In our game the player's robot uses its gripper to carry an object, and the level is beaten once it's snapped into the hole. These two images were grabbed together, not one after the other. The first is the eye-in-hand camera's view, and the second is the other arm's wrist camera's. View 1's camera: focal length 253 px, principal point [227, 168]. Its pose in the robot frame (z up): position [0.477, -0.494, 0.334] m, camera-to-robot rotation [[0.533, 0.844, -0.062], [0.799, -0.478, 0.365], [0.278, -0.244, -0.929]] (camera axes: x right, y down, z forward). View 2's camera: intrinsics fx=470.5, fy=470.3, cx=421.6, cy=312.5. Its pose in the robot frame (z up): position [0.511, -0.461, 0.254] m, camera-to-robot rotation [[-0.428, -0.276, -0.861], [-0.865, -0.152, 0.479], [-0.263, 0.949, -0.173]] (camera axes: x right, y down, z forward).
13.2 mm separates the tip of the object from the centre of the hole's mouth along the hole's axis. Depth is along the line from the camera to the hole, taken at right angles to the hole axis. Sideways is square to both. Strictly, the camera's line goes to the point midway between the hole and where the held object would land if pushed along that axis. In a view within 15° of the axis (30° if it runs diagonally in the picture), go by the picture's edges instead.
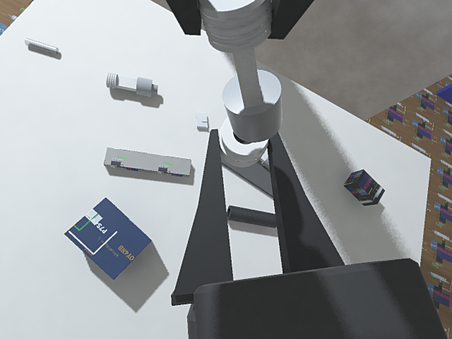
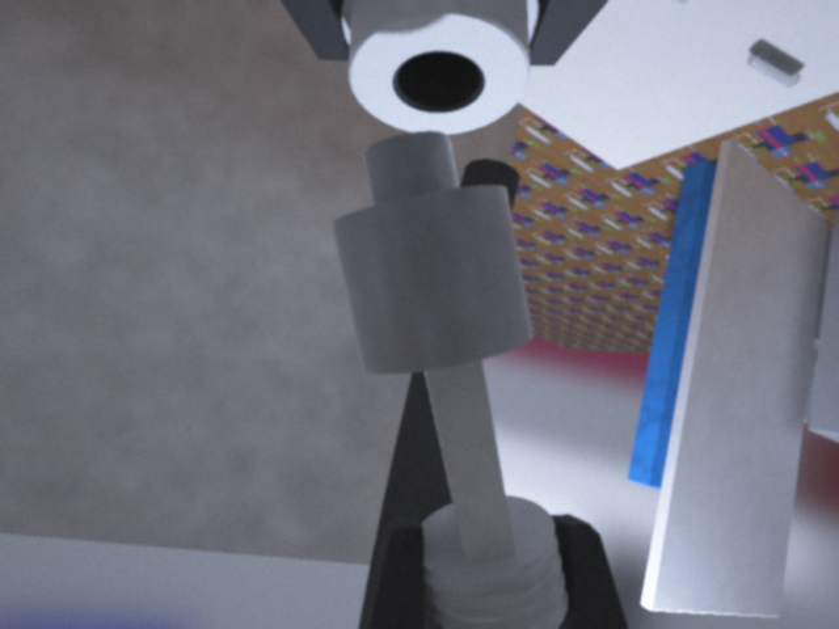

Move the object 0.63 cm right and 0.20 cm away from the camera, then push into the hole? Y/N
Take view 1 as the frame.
No. That move goes the wrong way. Tilt the object's back end 18.4° right and 9.2° toward the camera, pivoting on its leading end. Move the object 0.63 cm left and 0.20 cm away from the camera. Then push it straight in.
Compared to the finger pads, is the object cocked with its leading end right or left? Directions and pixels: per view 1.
Right
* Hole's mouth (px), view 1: [245, 132]
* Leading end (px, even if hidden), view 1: [258, 131]
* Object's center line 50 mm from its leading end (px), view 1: [243, 49]
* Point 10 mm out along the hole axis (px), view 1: [247, 126]
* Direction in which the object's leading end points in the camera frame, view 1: [0.21, 0.44, 0.87]
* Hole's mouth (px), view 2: [438, 85]
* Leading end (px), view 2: [405, 145]
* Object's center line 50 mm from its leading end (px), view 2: [472, 482]
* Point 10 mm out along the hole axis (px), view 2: [438, 143]
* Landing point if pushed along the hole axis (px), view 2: [407, 63]
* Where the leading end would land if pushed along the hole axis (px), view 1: [254, 139]
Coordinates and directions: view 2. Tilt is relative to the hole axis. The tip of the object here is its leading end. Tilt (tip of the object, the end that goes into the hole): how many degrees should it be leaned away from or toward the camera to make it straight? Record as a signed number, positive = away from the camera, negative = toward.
16.6°
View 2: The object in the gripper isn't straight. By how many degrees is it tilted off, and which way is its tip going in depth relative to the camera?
16.6°, tip toward the camera
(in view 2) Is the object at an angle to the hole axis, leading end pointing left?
Yes
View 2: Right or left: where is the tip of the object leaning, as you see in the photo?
left
